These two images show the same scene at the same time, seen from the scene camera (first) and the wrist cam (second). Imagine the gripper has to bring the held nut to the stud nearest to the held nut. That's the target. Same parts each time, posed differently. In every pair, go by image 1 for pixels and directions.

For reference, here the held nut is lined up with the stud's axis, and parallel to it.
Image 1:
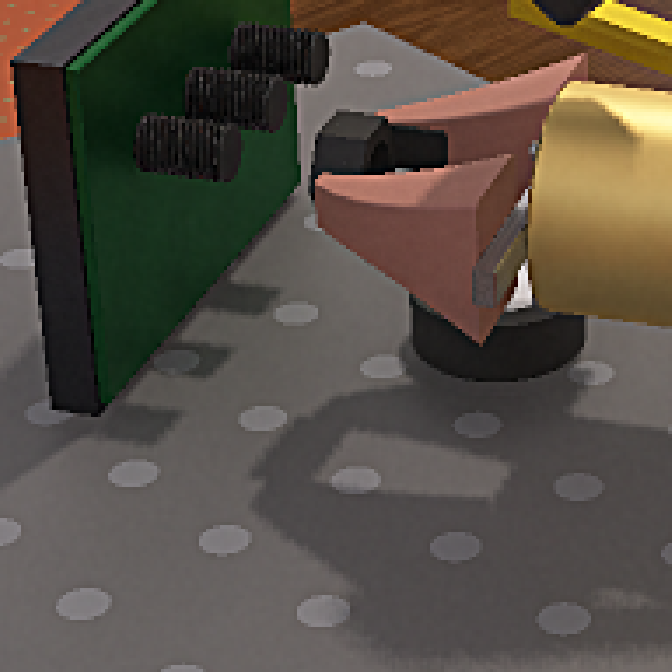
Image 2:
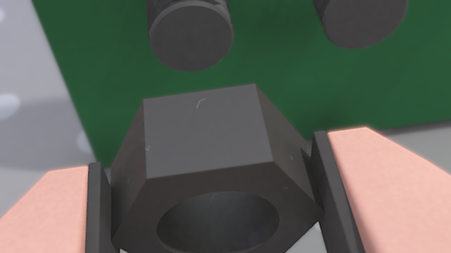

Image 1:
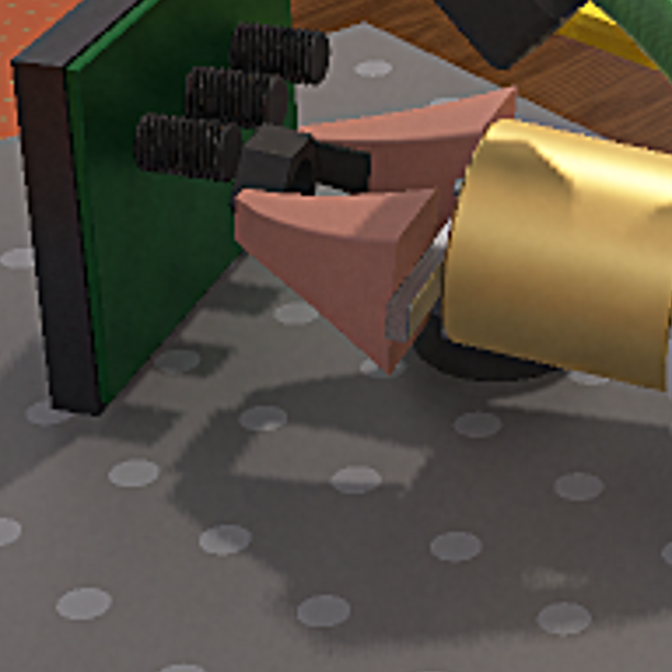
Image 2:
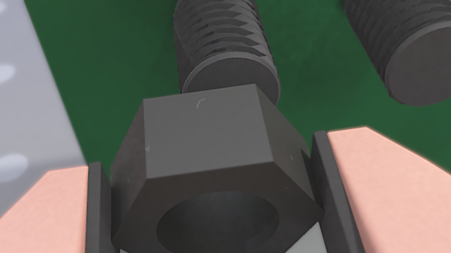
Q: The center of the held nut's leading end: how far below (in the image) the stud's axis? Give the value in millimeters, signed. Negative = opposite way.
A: 6
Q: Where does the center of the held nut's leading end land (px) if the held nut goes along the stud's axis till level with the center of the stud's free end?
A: (225, 175)
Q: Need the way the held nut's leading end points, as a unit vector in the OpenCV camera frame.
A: [-0.96, -0.22, 0.17]
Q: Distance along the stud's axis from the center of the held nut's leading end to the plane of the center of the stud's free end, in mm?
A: 7 mm

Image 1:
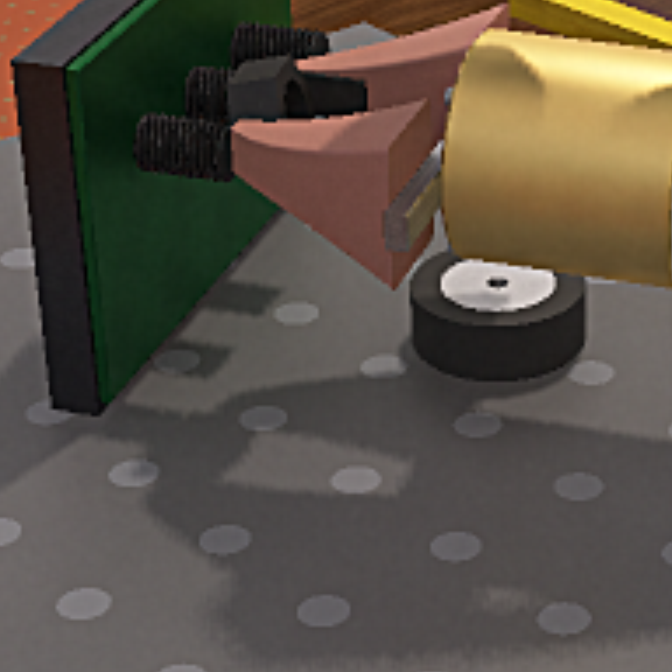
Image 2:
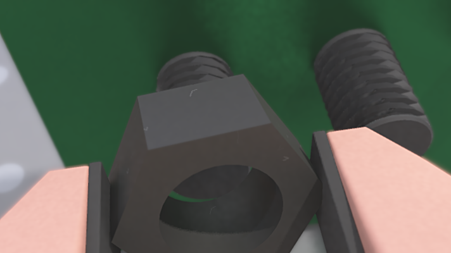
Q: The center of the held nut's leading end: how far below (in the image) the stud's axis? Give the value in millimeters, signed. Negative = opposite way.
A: -9
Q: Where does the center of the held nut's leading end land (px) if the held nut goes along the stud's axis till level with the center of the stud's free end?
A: (228, 116)
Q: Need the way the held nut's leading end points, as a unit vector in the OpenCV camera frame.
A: [-0.97, 0.13, 0.22]
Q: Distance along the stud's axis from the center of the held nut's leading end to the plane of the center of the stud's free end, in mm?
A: 5 mm

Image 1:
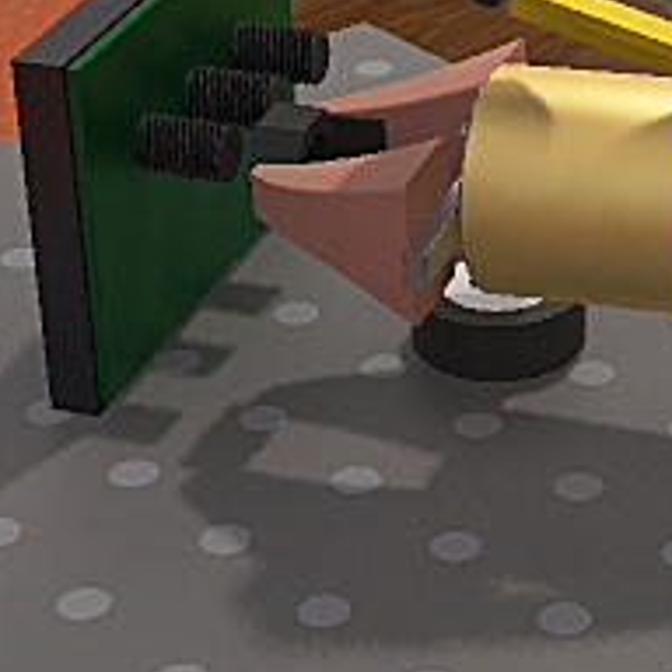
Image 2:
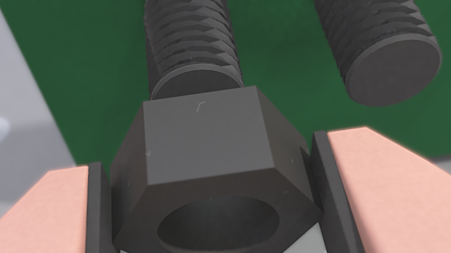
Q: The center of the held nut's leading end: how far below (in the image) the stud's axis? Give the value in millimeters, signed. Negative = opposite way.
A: 0
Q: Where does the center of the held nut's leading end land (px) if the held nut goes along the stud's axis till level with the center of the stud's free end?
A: (232, 152)
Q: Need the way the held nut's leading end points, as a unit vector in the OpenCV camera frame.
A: [-0.97, -0.14, 0.21]
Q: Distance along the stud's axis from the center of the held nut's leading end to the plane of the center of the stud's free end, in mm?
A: 10 mm

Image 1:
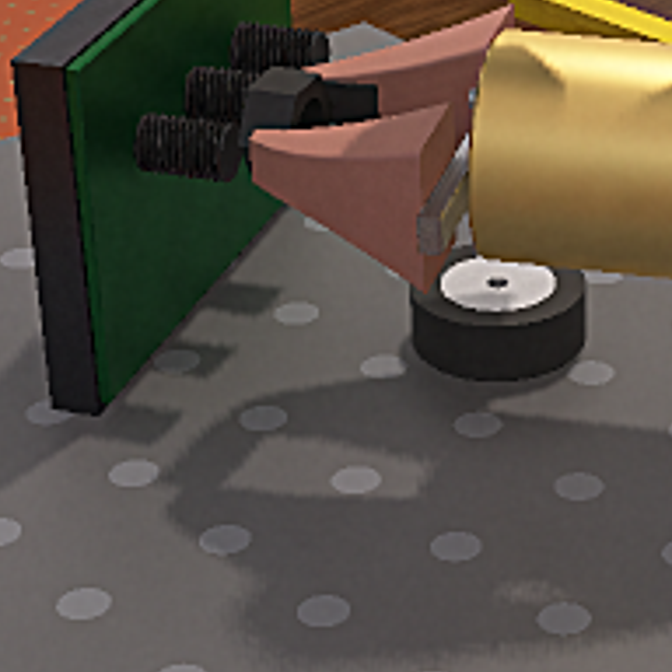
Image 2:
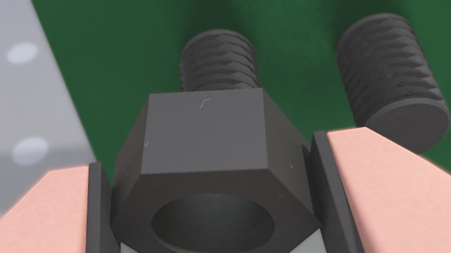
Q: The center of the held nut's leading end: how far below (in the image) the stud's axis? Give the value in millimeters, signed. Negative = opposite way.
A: -9
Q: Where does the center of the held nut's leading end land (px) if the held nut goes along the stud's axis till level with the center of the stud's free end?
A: (226, 117)
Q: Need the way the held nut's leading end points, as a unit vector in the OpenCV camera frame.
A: [-0.95, -0.17, 0.26]
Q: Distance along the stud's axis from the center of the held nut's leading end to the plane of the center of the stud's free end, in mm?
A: 10 mm
